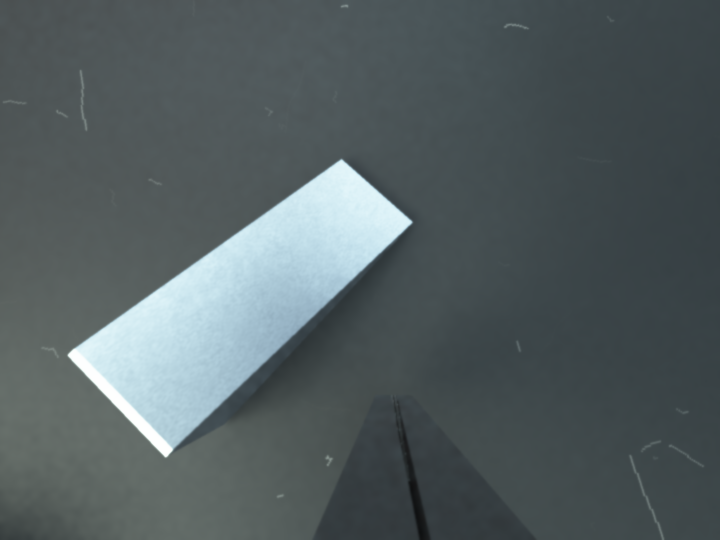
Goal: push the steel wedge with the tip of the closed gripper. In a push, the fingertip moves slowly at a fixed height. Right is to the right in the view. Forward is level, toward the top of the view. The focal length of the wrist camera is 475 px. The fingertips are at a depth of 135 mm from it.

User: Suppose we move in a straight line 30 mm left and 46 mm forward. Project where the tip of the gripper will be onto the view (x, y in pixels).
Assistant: [291, 247]

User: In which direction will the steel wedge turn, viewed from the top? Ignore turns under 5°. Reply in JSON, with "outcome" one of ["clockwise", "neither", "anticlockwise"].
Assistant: {"outcome": "anticlockwise"}
